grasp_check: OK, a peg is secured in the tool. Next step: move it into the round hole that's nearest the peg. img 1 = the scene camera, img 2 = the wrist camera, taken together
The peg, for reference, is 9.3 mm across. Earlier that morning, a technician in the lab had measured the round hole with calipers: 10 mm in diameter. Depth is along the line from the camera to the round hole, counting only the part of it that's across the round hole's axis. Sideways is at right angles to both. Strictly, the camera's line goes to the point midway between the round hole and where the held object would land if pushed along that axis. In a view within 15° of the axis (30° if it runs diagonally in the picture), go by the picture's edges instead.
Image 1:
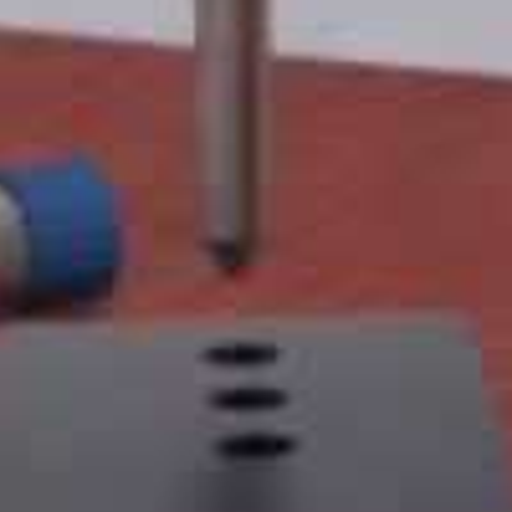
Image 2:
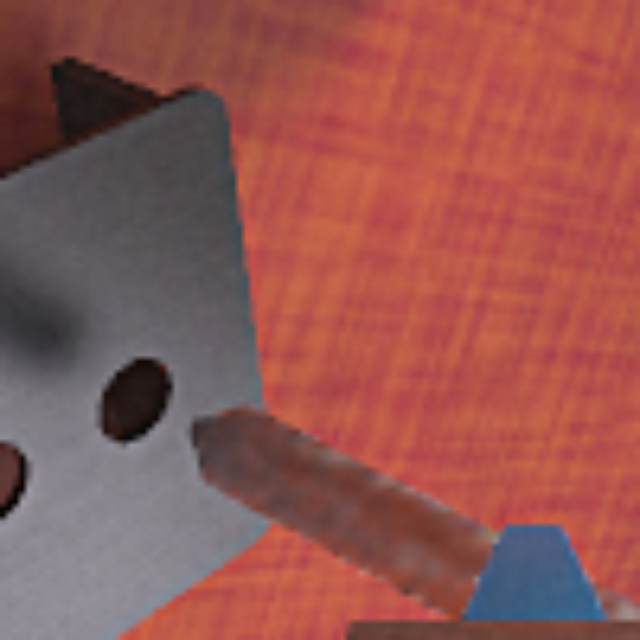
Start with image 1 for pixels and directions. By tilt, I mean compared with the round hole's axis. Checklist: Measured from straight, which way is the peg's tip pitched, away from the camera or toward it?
The tip is pitched 2° toward the camera.
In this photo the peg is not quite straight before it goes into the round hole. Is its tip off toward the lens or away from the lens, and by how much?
Toward the lens, 2°
